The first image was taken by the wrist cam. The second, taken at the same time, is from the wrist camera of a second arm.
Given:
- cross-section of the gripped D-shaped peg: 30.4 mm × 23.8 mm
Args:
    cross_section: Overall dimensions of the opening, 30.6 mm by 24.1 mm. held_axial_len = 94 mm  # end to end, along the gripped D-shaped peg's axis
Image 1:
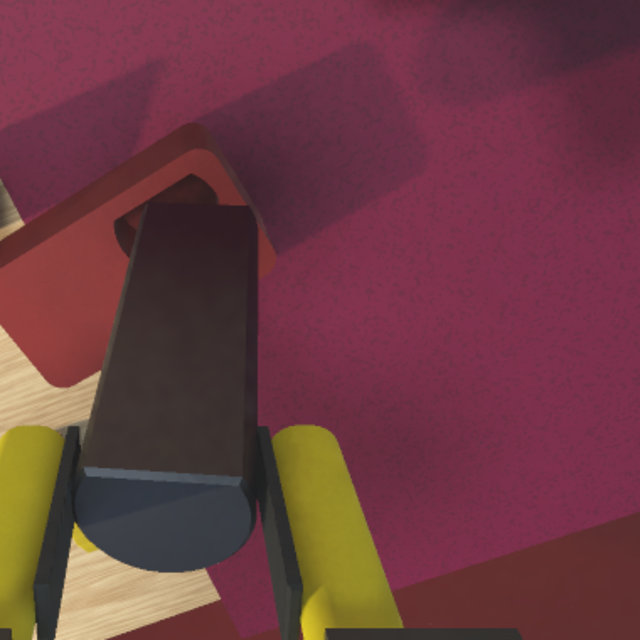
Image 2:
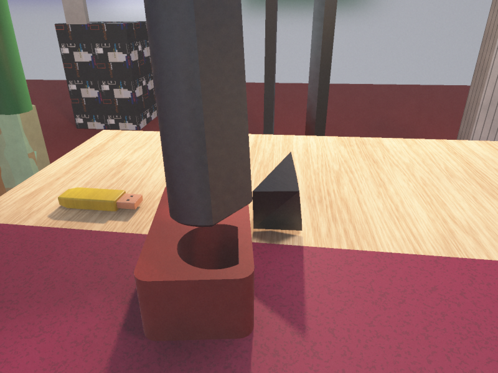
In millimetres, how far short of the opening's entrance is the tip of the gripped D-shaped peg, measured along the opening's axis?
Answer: 19.7 mm
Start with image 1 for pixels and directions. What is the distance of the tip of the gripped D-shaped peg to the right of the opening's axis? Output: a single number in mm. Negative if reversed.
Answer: 7.3
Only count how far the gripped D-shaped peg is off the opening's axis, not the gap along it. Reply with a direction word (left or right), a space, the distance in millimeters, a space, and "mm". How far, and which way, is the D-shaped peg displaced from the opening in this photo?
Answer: right 7.3 mm
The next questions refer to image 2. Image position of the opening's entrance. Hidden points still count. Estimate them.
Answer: (216, 244)
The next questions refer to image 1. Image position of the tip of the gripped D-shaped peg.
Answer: (198, 232)
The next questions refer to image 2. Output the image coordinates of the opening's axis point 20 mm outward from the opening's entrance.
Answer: (213, 199)
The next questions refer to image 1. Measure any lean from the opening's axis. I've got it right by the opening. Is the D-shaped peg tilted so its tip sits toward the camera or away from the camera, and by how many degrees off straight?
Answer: Tip toward the camera, 7°
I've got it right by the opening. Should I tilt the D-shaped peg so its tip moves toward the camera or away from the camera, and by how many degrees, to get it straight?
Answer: Tip away from the camera, 7°
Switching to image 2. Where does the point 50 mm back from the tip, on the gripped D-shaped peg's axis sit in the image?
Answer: (200, 61)
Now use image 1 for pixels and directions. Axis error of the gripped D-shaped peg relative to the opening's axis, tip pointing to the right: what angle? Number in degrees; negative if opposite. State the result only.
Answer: 8
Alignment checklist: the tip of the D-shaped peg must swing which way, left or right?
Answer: left
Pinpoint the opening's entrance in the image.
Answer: (168, 222)
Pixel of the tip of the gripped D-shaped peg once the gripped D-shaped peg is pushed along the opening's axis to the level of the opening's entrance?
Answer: (193, 207)
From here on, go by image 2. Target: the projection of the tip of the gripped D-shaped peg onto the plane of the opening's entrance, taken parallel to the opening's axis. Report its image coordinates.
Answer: (216, 257)
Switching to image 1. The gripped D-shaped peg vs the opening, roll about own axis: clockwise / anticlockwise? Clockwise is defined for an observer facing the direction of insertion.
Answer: clockwise
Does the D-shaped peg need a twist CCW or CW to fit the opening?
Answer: It needs a 32° twist CCW.
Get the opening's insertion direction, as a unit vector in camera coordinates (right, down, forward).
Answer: [-0.03, -0.45, 0.89]
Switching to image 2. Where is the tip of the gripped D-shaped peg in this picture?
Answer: (213, 211)
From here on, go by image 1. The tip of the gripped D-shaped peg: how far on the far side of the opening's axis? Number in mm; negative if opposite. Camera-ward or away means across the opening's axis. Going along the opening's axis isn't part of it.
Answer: -3.6
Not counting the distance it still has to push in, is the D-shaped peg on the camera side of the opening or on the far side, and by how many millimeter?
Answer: On the camera side, 3.6 mm.
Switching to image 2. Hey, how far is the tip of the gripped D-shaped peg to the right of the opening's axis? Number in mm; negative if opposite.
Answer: -0.3
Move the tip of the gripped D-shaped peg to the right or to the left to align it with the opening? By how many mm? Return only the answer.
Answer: right, 0.3 mm
